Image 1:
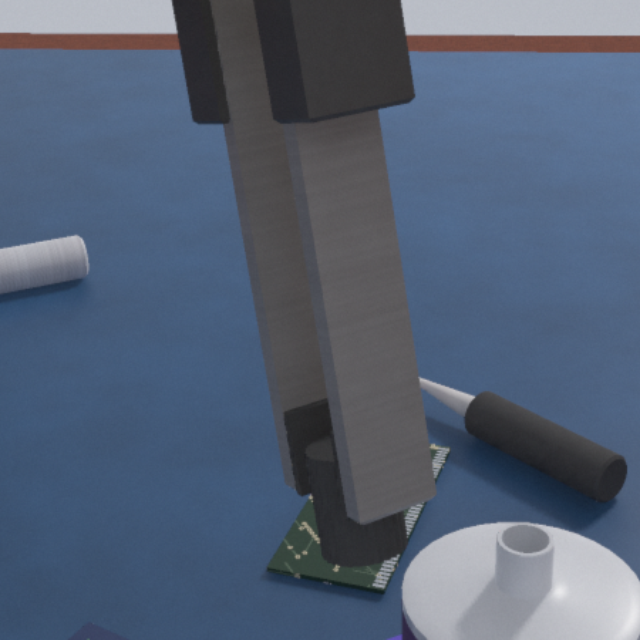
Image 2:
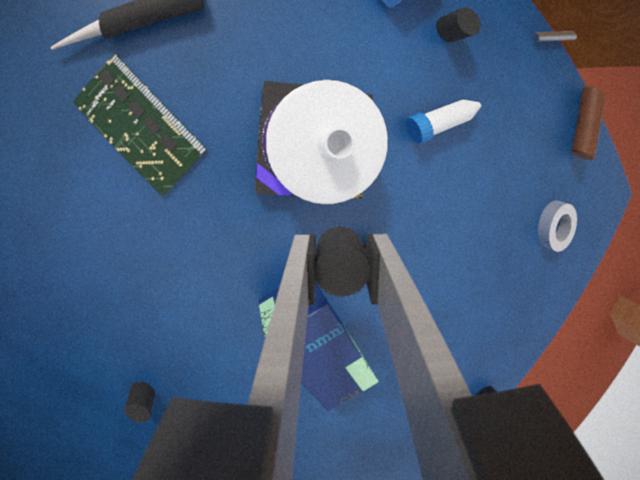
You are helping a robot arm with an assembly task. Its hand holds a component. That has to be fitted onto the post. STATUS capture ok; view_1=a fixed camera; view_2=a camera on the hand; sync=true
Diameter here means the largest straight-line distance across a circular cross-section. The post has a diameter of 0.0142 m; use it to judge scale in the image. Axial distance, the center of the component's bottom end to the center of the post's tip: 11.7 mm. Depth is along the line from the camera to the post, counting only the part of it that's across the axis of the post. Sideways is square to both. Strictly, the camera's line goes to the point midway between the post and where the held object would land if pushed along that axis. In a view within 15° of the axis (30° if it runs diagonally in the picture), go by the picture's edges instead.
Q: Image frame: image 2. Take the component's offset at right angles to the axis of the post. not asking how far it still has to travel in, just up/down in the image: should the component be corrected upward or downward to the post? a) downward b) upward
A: b
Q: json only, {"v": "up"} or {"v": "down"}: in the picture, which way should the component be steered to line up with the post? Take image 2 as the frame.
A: {"v": "up"}
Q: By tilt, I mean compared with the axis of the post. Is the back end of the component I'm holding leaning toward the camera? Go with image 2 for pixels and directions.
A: Yes.
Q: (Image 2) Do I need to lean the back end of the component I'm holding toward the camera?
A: No.
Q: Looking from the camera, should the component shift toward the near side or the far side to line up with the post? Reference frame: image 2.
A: Near side
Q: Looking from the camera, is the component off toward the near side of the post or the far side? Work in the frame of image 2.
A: Far side
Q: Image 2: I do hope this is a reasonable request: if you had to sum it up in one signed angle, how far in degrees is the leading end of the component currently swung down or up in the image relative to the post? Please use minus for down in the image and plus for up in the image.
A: +8°
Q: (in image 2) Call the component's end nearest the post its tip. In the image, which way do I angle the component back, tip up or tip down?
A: Tip down
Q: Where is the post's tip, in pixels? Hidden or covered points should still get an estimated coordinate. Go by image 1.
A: (525, 538)
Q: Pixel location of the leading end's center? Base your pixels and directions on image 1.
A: (365, 548)
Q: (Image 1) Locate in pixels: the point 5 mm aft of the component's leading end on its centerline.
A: (361, 527)
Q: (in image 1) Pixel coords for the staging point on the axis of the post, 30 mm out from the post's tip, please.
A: (530, 432)
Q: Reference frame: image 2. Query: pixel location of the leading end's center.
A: (339, 248)
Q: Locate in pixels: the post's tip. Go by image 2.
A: (339, 143)
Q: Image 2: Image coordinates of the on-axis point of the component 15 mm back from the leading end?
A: (341, 261)
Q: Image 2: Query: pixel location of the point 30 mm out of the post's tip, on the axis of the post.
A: (365, 145)
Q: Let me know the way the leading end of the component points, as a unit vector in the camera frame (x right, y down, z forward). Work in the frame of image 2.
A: [0.00, -0.31, 0.95]
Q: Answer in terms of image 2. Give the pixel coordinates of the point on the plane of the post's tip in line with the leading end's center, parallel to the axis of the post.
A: (332, 240)
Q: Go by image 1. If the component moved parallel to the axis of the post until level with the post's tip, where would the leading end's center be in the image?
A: (365, 590)
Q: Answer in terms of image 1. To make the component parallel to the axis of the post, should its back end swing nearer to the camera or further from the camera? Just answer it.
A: nearer
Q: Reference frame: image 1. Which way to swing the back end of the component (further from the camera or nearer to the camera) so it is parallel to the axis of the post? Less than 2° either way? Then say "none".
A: nearer
